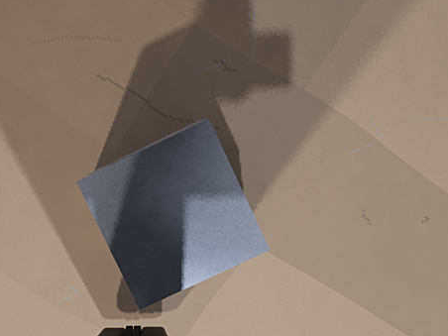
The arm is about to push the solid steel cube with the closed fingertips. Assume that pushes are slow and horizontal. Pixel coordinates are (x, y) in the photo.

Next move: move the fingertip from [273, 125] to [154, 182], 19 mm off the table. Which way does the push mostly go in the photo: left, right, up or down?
left

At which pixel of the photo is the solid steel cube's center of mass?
[172, 205]

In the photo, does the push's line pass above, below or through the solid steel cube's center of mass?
Above it

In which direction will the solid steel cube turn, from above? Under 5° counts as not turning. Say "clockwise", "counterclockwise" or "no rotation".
counterclockwise
